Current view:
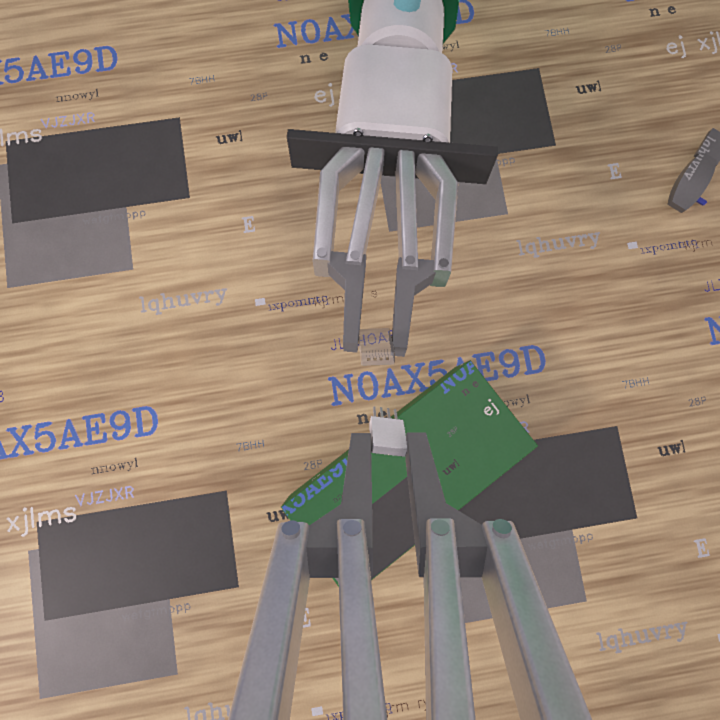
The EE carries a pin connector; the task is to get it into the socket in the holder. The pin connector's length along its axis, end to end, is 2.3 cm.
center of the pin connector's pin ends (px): (384, 408)
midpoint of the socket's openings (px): (378, 359)
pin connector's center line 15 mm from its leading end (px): (387, 435)
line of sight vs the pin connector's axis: 36°
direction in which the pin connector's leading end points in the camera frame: [-0.03, -0.50, 0.86]
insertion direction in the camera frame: [-0.05, -0.48, 0.87]
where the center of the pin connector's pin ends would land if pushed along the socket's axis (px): (377, 369)
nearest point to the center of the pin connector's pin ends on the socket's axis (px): (384, 397)

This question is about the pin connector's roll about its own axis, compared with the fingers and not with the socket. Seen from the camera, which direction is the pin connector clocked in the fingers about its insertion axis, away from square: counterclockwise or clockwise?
clockwise

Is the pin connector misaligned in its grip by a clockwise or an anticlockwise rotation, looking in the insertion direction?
Clockwise

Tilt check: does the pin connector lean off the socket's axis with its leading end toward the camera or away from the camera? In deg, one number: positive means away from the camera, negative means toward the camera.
-1

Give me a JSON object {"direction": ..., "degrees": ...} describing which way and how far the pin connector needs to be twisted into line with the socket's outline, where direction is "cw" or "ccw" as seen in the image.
{"direction": "ccw", "degrees": 11}

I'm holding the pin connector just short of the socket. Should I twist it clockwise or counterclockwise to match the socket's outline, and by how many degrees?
Counterclockwise, 11 degrees.

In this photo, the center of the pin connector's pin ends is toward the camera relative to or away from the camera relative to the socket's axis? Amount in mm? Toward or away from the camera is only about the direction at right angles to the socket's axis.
4.8 mm away

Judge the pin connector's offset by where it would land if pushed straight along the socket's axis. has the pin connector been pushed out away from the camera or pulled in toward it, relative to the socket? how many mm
pushed out away from the camera, 4.8 mm

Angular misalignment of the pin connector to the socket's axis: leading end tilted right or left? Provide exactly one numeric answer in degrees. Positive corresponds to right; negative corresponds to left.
2

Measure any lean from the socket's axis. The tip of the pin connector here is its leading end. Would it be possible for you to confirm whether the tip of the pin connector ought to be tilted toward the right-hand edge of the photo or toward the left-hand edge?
It ought to be tilted toward the left-hand edge.
